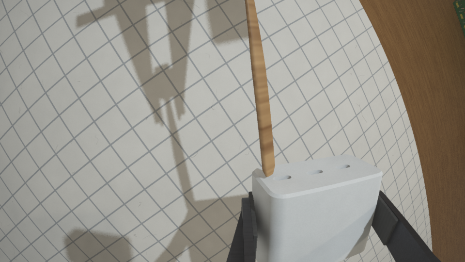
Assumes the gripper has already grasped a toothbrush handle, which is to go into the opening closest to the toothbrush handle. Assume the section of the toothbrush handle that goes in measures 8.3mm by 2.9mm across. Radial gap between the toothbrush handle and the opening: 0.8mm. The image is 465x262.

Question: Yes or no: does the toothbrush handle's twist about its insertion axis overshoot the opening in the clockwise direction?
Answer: No
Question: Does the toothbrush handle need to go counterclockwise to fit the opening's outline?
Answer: No
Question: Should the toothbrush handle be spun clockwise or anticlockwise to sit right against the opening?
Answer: clockwise
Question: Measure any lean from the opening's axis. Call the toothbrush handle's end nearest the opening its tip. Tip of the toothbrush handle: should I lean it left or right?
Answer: Left.
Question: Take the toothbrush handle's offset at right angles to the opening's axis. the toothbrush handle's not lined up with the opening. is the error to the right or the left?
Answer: to the left
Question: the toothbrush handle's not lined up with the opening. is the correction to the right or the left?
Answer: to the right
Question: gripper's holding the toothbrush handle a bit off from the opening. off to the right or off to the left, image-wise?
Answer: to the left
